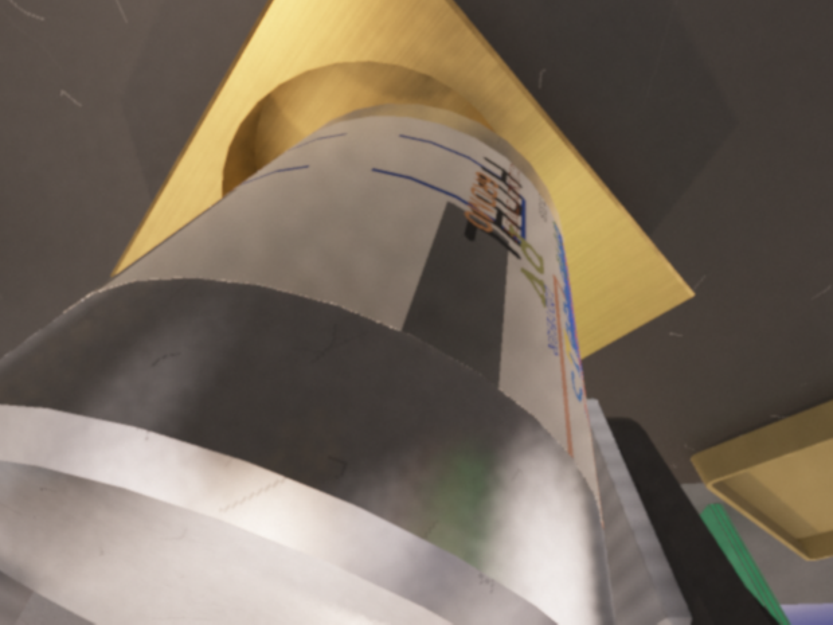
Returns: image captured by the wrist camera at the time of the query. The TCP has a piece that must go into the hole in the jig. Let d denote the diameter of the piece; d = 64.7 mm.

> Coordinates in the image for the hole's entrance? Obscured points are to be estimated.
(369, 224)
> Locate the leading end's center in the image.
(409, 257)
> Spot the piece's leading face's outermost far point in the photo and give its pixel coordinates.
(400, 351)
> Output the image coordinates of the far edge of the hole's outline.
(368, 327)
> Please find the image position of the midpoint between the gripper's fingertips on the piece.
(329, 425)
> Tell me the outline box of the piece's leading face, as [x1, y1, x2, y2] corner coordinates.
[283, 114, 552, 354]
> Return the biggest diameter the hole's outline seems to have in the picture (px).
294
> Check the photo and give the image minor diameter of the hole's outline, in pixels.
264
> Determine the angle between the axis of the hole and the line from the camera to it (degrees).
30
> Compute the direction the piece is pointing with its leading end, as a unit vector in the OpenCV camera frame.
[0.24, -0.60, 0.76]
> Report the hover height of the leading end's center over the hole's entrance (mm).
12.6
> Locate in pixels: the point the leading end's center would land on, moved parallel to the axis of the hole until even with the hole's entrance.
(408, 228)
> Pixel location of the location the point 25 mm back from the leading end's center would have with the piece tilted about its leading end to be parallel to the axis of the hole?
(411, 335)
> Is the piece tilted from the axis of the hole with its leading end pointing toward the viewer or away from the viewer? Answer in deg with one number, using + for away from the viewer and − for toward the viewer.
1
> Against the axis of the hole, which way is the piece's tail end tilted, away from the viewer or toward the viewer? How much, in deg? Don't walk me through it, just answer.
1° toward
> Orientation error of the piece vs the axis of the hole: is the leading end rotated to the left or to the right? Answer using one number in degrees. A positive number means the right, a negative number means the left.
14
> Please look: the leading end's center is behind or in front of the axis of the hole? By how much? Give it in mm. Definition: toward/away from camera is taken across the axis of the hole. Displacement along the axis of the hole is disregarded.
0.7 mm behind
